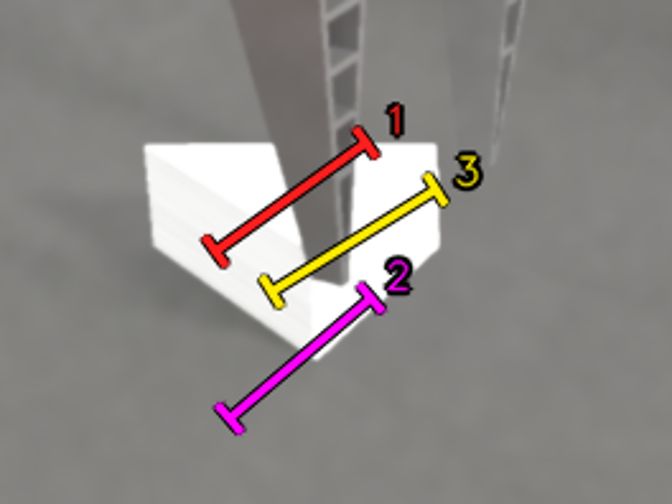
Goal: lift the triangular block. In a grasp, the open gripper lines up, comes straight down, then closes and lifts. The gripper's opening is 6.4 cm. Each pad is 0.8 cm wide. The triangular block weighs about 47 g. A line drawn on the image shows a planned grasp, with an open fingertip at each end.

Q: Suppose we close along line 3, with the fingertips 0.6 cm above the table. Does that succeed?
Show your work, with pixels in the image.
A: Open fingertips: (271, 291) and (435, 189)
Way in: a finger hits the triangular block at (251, 214).
Answer: No
